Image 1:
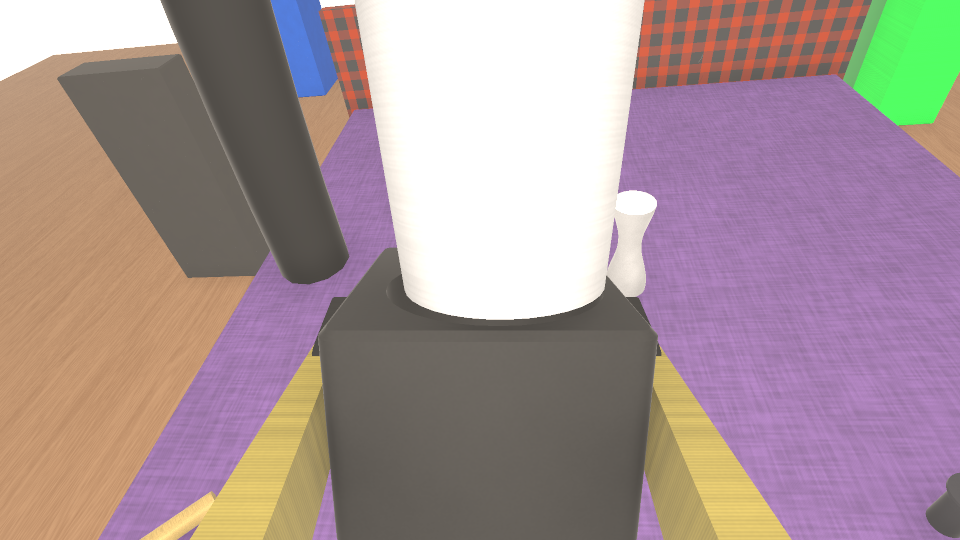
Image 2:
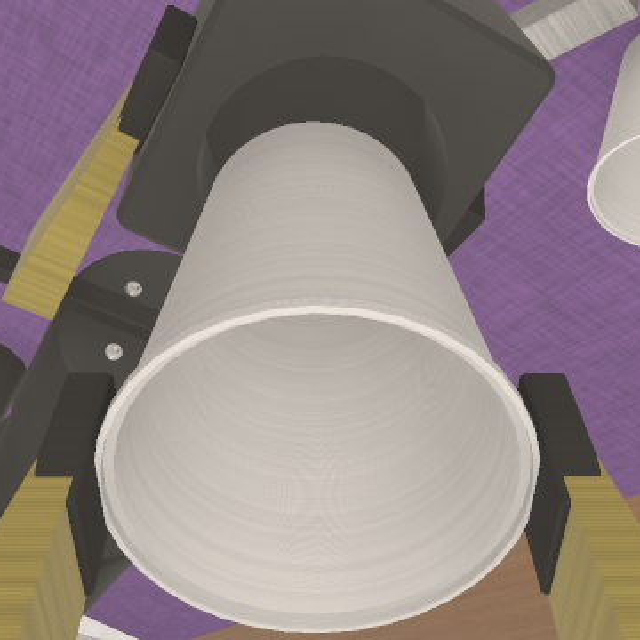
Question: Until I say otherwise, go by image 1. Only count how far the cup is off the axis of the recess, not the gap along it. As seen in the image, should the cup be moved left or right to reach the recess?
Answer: Left
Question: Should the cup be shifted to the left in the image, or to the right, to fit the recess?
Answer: It should be shifted to the left.
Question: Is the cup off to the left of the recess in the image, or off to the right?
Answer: It's off to the right.
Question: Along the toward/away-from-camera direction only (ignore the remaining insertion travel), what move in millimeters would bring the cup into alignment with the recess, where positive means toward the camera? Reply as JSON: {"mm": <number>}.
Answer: {"mm": -8.4}
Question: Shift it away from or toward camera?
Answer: Away
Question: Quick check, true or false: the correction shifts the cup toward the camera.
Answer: False
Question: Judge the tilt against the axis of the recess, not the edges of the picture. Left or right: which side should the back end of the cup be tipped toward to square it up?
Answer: Right
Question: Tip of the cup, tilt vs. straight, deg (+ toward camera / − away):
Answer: -2°
